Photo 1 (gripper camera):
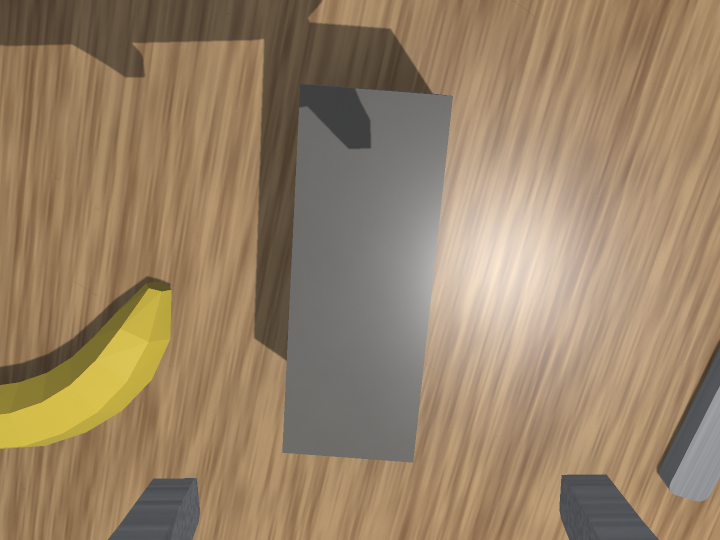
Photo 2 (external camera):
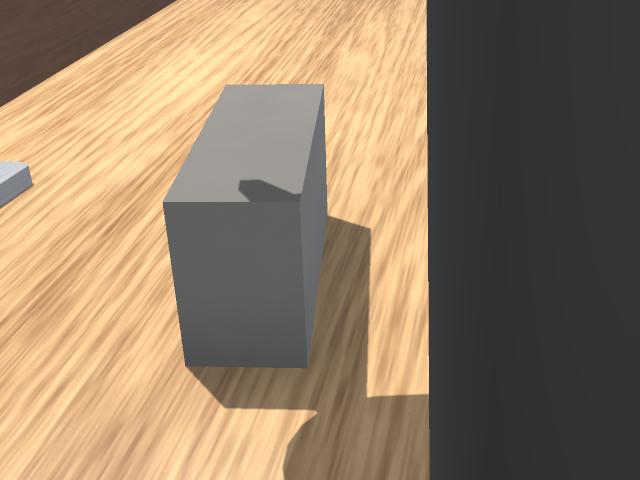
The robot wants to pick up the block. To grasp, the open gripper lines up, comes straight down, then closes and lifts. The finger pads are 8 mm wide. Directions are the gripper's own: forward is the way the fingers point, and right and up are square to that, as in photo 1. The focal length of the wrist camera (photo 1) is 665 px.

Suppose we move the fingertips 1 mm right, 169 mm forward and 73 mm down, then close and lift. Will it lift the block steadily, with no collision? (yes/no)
no
